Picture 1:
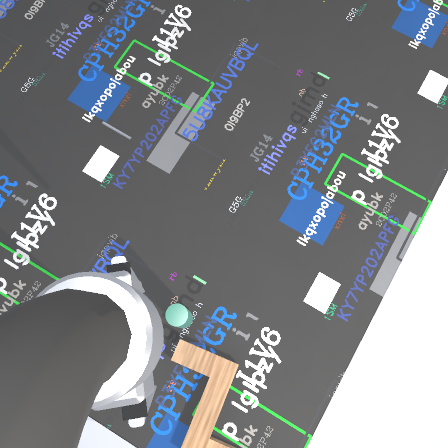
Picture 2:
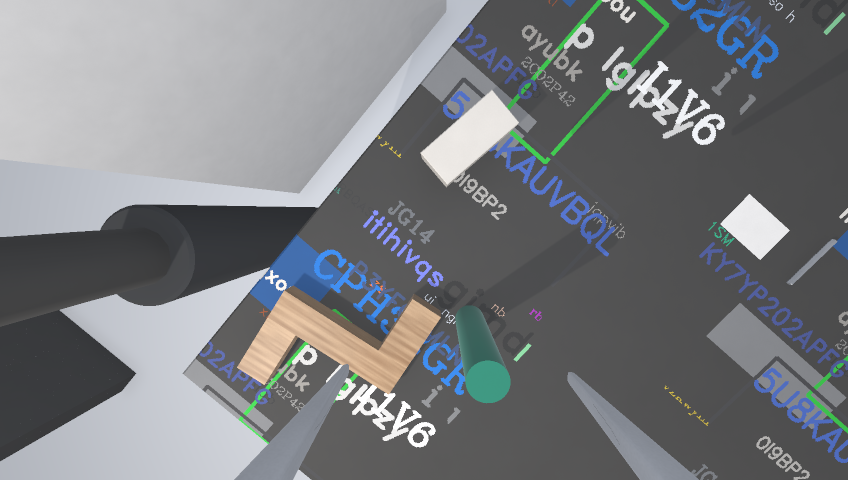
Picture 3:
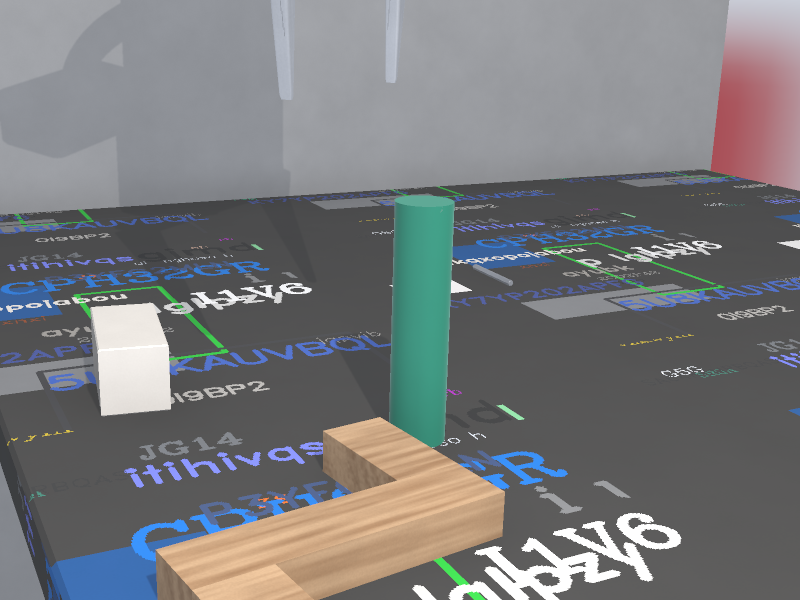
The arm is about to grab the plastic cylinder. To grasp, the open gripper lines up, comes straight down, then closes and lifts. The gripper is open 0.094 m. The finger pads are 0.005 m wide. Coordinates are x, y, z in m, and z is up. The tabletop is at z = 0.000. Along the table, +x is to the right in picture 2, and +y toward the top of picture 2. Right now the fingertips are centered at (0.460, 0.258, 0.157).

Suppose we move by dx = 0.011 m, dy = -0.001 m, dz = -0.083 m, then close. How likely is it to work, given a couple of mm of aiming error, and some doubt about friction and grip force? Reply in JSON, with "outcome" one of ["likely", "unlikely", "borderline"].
{"outcome": "unlikely"}

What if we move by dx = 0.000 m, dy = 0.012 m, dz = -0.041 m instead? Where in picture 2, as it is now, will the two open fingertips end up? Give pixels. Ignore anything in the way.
(367, 312) and (539, 317)

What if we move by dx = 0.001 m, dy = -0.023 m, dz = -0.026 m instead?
(364, 387) and (548, 394)

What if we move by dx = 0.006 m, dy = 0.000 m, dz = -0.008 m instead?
(367, 361) and (575, 368)

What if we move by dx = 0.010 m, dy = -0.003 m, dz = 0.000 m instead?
(372, 375) and (591, 383)

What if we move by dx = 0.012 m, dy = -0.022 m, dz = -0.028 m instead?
(386, 382) and (568, 389)

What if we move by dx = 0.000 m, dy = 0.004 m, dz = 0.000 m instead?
(348, 360) and (567, 368)

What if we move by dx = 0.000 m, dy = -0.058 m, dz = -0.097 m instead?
(385, 381) and (512, 386)

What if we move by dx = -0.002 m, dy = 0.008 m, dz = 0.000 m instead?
(344, 351) and (564, 358)
